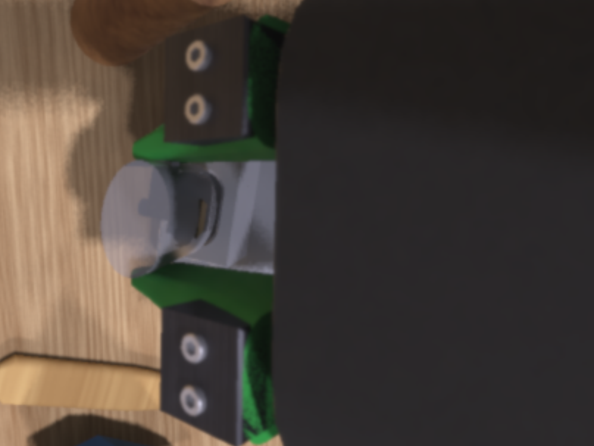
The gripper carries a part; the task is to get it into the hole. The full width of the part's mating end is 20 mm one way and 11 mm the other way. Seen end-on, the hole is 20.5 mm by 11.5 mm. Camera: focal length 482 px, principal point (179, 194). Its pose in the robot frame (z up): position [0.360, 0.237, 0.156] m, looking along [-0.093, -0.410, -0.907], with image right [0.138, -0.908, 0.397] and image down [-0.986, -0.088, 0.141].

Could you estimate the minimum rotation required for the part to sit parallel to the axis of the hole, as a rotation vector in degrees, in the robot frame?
[0, 0, 0]

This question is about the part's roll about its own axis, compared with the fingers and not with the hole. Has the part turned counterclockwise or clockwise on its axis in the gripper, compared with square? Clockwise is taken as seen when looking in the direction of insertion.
Clockwise

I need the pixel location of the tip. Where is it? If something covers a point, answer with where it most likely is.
(198, 207)

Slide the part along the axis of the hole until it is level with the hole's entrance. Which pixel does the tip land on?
(198, 207)

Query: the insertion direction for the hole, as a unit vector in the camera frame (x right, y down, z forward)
[0.37, -0.04, 0.93]

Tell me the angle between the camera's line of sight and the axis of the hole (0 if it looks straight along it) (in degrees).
20

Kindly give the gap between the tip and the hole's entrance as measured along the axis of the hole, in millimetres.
0.2

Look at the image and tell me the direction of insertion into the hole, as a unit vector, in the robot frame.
[0.00, -0.71, -0.70]

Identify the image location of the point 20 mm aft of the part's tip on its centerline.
(171, 212)

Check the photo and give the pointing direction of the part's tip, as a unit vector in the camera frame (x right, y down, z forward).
[0.37, -0.04, 0.93]

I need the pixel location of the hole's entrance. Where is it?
(198, 207)
